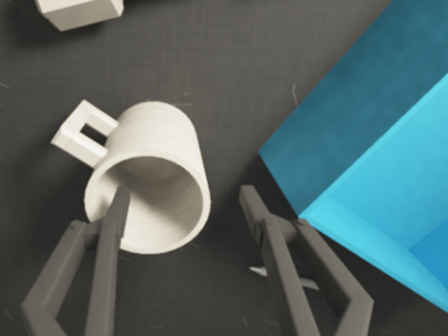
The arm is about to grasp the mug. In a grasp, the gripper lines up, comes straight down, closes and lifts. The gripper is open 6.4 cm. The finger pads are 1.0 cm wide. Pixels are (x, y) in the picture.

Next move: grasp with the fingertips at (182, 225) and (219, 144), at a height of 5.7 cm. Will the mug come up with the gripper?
No.
